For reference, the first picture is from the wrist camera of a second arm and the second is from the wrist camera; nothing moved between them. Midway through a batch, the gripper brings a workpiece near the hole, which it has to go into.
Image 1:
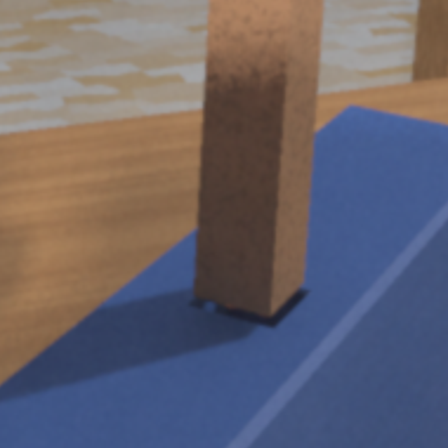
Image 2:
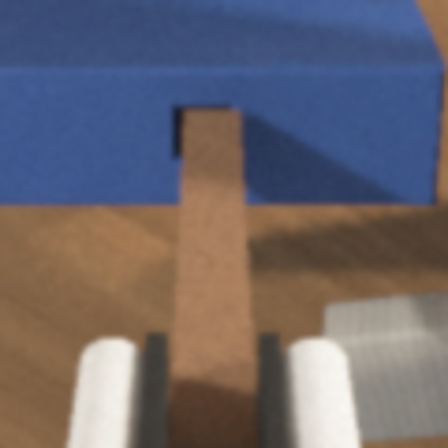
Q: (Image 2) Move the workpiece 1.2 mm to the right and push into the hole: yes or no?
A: No. That move goes the wrong way. Shift the workpiece 1.2 mm to the left. Then slide it straight in.
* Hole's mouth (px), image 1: (250, 297)
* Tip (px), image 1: (248, 293)
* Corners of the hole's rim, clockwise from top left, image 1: (192, 304), (229, 271), (306, 291), (272, 326)
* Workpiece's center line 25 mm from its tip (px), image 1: (266, 17)
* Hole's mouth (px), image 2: (202, 133)
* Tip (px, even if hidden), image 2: (212, 133)
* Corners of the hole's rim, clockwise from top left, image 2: (174, 107), (231, 106), (231, 158), (174, 158)
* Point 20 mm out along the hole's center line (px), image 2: (201, 202)
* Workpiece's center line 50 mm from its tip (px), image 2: (212, 347)
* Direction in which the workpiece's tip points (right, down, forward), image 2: [0.02, -0.40, 0.92]
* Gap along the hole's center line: 1.1 mm
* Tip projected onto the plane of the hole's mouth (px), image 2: (212, 130)
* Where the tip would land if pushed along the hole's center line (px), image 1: (248, 304)
